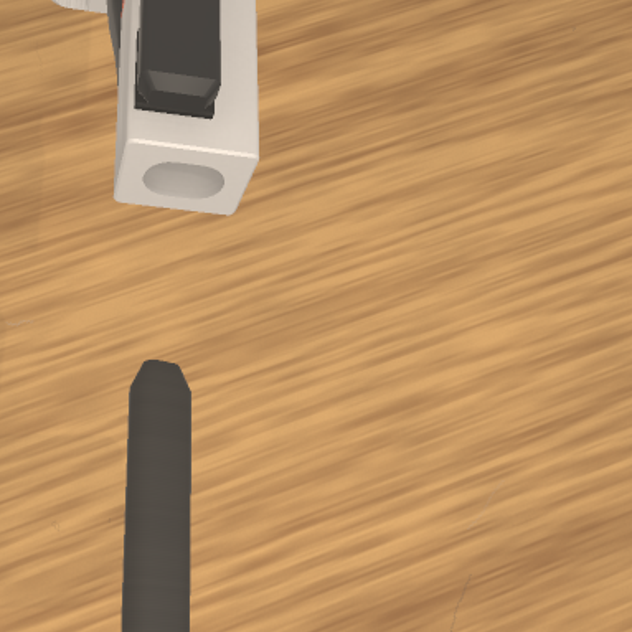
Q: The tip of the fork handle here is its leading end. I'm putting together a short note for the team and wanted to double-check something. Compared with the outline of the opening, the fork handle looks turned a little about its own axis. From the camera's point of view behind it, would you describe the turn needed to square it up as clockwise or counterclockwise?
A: Counterclockwise
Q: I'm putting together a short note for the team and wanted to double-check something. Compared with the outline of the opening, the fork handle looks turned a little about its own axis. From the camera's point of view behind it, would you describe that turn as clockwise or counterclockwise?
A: Clockwise
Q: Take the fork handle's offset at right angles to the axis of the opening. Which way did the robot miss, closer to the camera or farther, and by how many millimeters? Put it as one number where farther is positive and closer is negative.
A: +3 mm
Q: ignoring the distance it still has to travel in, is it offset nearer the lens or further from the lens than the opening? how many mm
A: further from the lens, 3 mm
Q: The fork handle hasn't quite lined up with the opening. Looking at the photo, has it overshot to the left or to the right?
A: It has overshot to the left.
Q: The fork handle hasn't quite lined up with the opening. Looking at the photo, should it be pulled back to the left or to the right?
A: It should be pulled back to the right.
